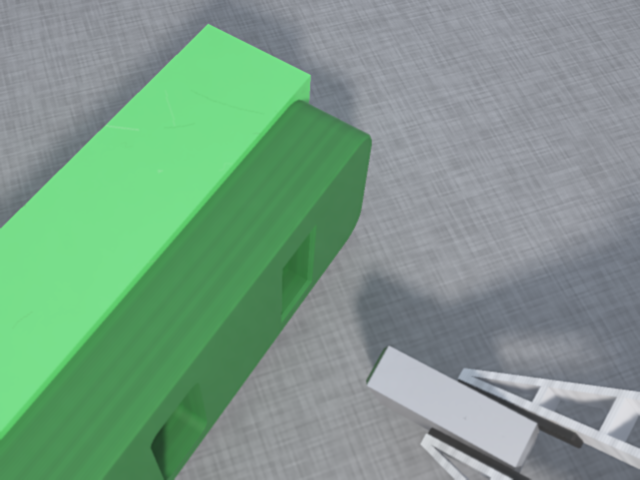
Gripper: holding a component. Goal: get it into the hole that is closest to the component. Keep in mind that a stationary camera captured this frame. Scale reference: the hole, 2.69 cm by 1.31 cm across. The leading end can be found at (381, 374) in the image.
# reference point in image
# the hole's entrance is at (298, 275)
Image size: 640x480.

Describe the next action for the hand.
Swing the component's tail end 2.3° down in the image and 6.1° farther from the camera, pivoting on its leading end. Twist it 16.2° clockwise, as seen from its tail end. Shift the component 10.8 mm up in the image and 2.8 mm farther from the camera. Then slide it straight in.
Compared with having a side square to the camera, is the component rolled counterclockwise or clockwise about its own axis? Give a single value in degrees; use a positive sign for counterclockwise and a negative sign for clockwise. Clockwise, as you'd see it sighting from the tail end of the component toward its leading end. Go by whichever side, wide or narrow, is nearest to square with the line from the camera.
-6.8
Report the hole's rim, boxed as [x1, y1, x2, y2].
[283, 228, 314, 318]
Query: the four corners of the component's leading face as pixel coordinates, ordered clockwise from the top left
(383, 348), (394, 369), (378, 397), (365, 380)
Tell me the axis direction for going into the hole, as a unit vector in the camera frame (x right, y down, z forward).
[-0.85, -0.47, 0.25]
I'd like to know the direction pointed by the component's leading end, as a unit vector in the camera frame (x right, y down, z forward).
[-0.84, -0.41, 0.34]
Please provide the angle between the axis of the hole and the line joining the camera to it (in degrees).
75.7
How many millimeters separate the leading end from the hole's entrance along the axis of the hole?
30.7 mm
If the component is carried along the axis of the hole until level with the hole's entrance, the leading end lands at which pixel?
(274, 311)
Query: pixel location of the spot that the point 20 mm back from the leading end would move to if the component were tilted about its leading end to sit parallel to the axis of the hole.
(455, 418)
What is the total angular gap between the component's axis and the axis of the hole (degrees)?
6.5
